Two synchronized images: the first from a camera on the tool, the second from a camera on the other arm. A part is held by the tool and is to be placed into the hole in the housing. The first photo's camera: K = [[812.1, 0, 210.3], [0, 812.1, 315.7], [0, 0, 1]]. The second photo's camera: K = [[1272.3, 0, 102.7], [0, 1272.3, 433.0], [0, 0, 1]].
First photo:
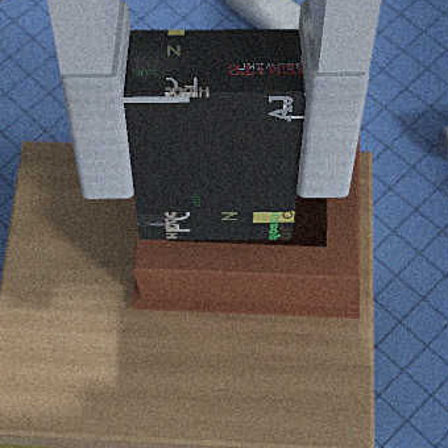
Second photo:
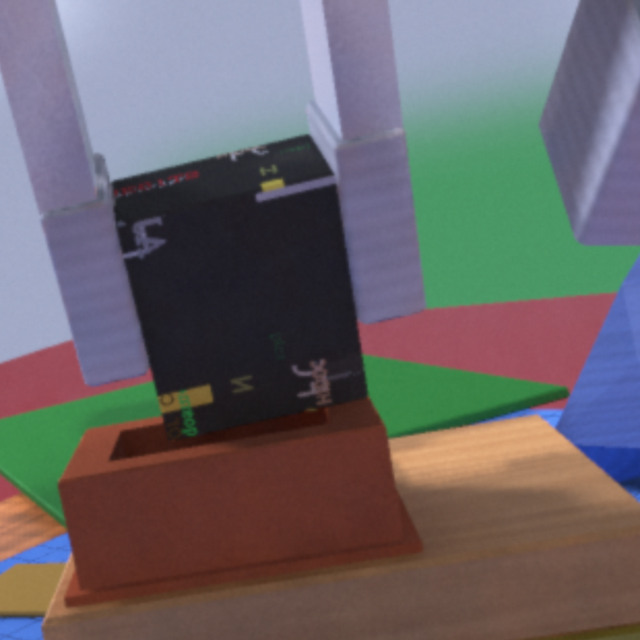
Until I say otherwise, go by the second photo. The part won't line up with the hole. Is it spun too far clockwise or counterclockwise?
It's spun 4° too far counterclockwise.
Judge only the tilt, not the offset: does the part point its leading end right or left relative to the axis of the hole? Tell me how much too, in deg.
1 degree right
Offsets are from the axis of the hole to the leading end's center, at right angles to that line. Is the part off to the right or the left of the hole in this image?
The right
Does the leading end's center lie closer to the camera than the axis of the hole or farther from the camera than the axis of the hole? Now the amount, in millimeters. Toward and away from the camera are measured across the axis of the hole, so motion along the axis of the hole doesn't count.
4 mm farther
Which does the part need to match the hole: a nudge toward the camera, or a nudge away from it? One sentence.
It needs a nudge toward the camera.
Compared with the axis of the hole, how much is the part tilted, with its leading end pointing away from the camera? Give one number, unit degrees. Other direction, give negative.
+18
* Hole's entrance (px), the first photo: [249, 197]
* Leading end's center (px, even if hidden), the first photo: [215, 207]
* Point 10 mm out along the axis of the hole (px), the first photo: [249, 172]
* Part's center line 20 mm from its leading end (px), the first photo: [214, 125]
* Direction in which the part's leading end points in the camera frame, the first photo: [0.01, 0.61, 0.79]
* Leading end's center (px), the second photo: [259, 392]
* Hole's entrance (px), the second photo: [219, 427]
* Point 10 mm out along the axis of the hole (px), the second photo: [207, 358]
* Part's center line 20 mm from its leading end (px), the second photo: [234, 266]
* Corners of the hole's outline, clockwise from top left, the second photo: [120, 430], [322, 395], [332, 423], [107, 462]
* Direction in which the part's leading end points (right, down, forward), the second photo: [0.23, 0.85, 0.48]
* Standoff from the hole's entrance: 3 mm
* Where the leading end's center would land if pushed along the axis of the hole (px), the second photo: [263, 413]
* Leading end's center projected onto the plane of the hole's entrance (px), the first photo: [215, 215]
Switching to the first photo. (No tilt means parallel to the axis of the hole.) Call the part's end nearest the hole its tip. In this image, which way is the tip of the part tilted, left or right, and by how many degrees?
Left, 2 degrees
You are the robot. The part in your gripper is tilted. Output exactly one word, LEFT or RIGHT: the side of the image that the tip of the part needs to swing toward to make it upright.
RIGHT
